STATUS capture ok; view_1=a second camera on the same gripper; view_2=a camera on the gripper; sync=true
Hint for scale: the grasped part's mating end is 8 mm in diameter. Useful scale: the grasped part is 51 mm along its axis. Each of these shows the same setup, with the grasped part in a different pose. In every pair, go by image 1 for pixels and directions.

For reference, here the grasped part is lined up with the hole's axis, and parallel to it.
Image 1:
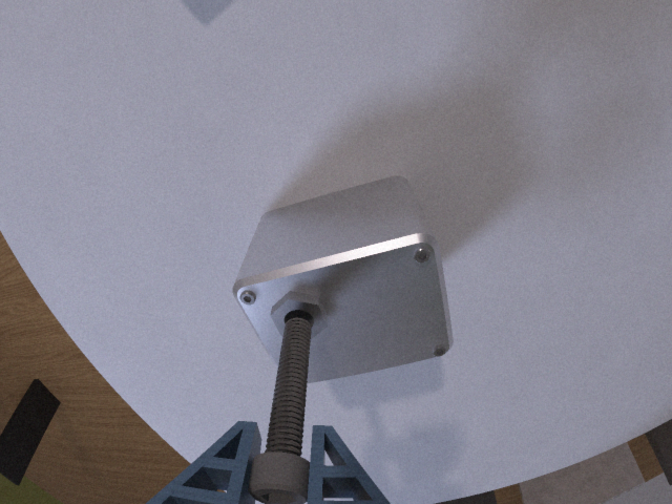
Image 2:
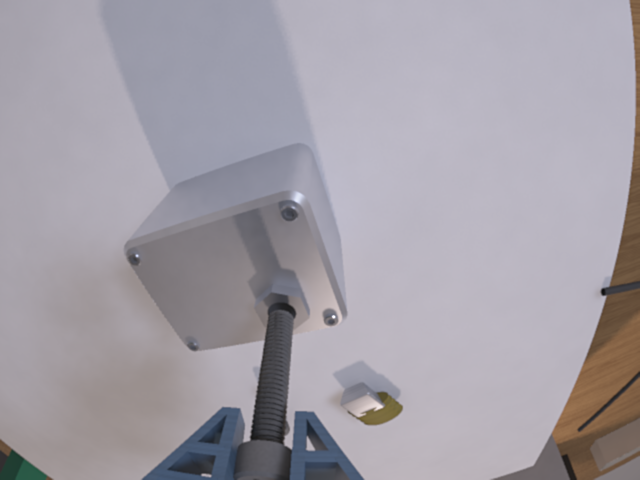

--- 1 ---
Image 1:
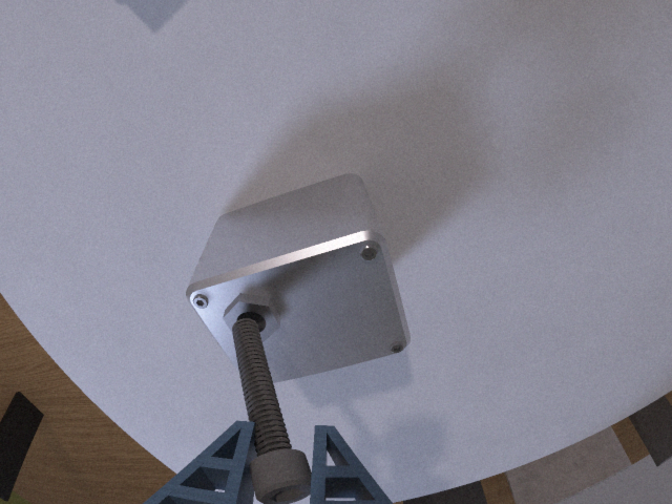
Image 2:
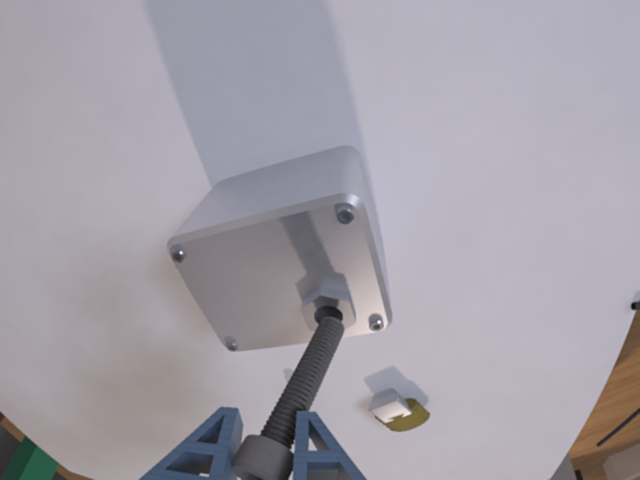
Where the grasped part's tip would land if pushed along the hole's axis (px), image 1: [246, 320]
